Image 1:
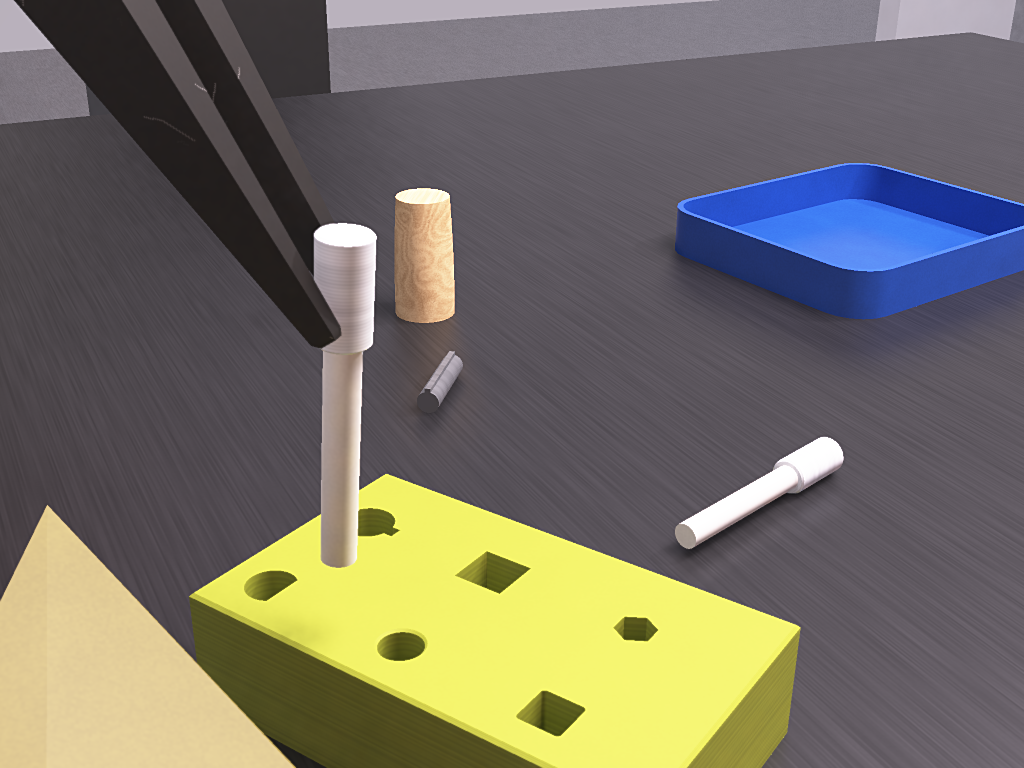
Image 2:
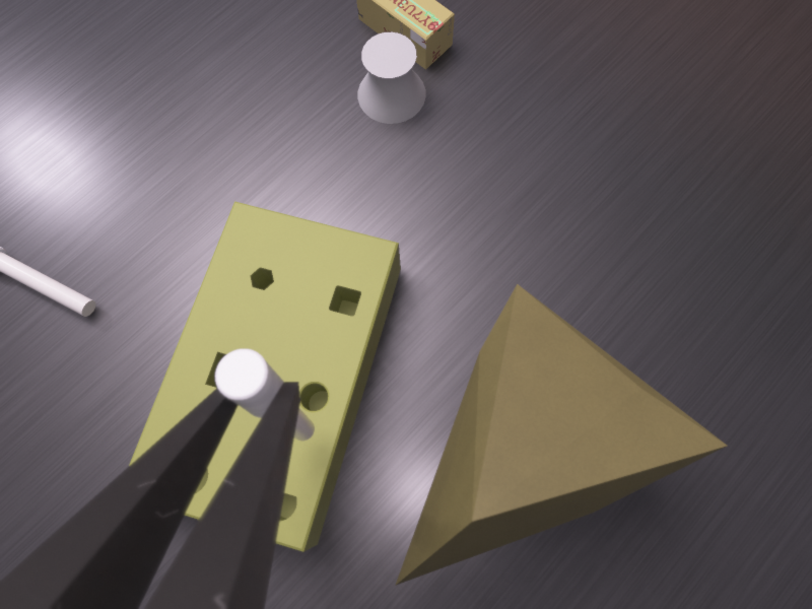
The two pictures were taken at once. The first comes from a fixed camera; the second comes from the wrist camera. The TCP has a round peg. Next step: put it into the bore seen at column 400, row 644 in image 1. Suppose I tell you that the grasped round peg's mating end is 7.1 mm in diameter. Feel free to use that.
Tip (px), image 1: [338, 557]
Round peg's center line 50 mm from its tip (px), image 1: [343, 324]
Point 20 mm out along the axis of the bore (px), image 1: [397, 559]
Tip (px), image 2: [303, 429]
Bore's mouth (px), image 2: [313, 396]
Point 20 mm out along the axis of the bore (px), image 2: [303, 387]
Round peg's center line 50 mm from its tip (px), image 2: [262, 392]
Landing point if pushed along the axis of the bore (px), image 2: [312, 434]
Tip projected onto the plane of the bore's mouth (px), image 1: [343, 632]
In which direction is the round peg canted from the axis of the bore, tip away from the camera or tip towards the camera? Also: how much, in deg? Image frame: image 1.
Away, 1 degree
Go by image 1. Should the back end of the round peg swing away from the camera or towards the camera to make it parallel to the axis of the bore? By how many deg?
Away, 1 degree
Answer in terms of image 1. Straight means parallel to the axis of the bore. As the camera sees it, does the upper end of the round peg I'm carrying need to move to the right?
No
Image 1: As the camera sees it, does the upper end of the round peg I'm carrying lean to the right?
Yes
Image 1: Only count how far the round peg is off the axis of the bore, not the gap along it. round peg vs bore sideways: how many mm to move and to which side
11.4 mm, right
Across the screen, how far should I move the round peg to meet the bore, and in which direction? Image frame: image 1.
11.4 mm to the right
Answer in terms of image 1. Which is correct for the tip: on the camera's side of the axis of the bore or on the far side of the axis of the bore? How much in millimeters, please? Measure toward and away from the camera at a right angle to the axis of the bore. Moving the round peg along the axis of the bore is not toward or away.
Far side, 5.4 mm
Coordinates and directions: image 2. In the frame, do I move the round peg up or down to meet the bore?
up
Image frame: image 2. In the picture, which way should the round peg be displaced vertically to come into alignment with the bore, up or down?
Up
